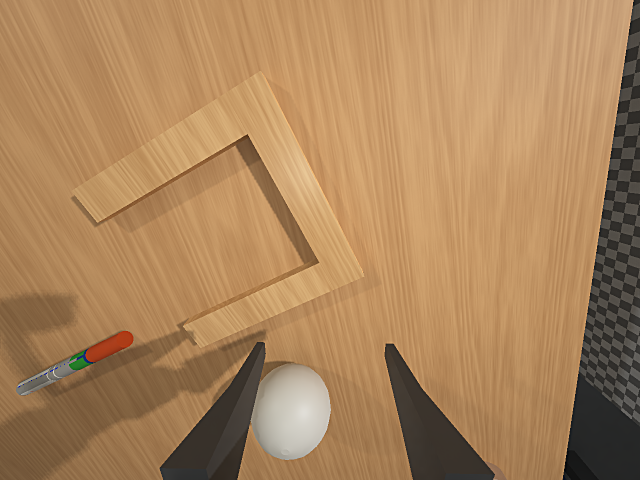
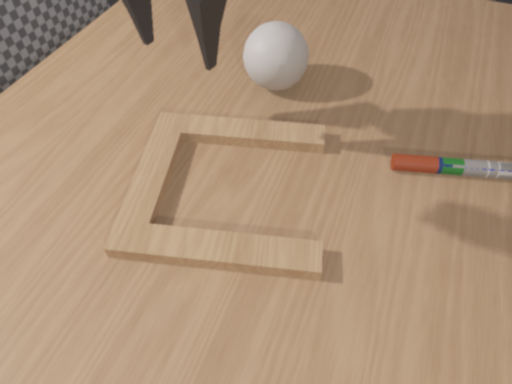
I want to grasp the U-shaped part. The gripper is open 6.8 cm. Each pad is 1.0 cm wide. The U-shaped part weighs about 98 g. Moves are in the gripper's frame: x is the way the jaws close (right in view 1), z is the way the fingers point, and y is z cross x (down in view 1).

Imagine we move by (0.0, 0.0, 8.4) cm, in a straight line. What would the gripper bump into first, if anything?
The U-shaped part
